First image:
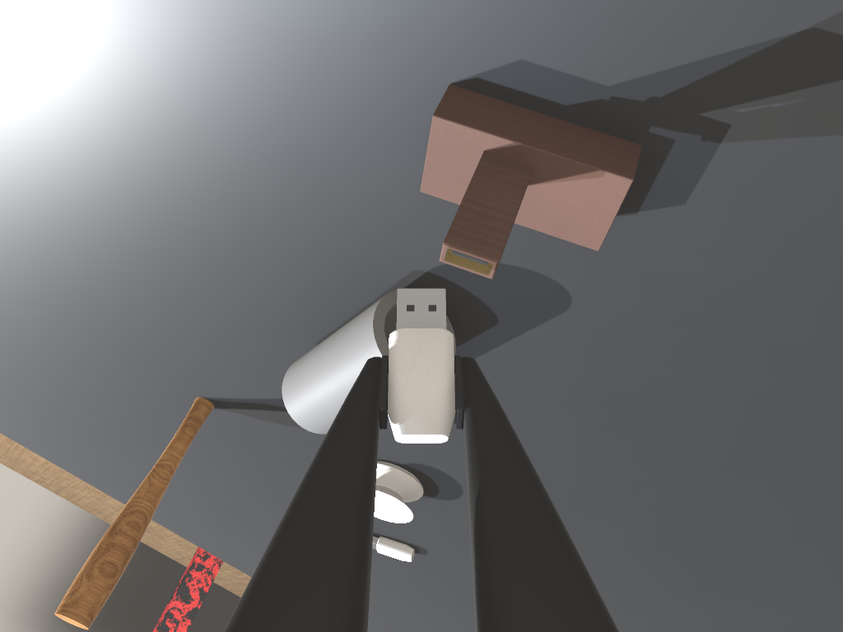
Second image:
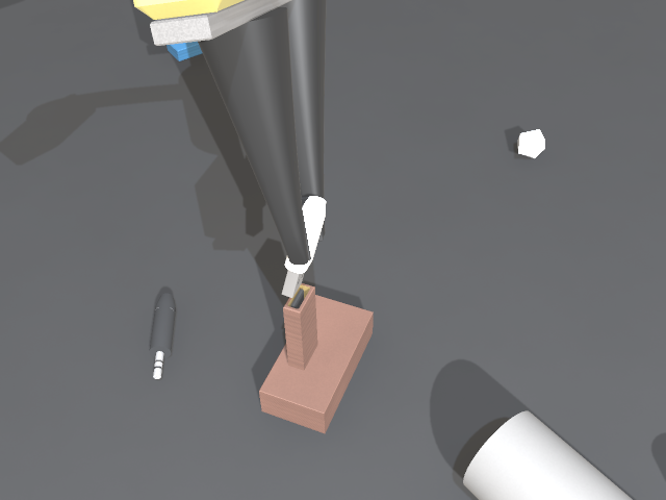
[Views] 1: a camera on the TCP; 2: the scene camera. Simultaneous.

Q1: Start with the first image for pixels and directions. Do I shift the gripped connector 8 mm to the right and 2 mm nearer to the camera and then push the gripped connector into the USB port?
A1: Not yet. Swing the gripped connector's tail end 21° to the left and 7° nearer to the camera, pivoting on its tip. Roll it 6° clockwise, as seen from its tail end. Then make that move, and guide it straight in.
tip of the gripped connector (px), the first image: (421, 292)
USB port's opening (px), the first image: (468, 262)
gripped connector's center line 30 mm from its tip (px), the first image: (421, 405)
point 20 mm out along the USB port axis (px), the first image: (444, 319)
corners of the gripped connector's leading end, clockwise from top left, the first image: (397, 287), (445, 287), (445, 296), (397, 296)
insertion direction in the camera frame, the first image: [0.32, -0.74, 0.59]
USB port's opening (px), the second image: (299, 296)
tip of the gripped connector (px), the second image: (291, 289)
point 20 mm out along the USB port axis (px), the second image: (296, 262)
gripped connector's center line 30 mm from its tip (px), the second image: (309, 222)
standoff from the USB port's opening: 14 mm
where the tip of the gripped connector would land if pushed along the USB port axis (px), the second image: (293, 311)
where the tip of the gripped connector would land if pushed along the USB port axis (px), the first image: (438, 254)
